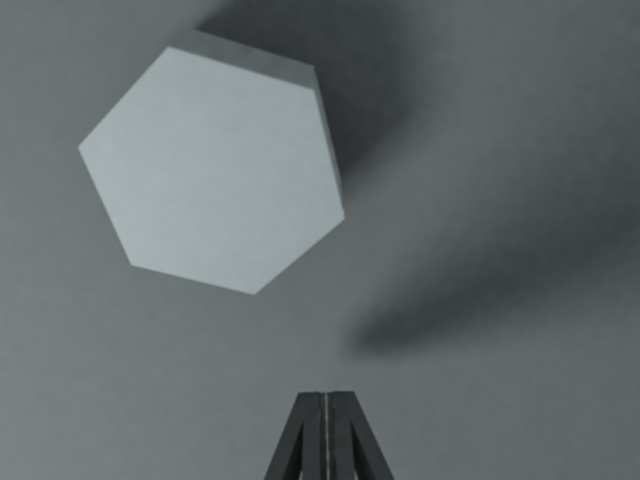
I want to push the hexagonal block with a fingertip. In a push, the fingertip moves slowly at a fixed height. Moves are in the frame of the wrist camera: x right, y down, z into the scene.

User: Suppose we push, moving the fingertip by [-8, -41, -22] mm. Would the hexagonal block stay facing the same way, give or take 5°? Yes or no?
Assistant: No
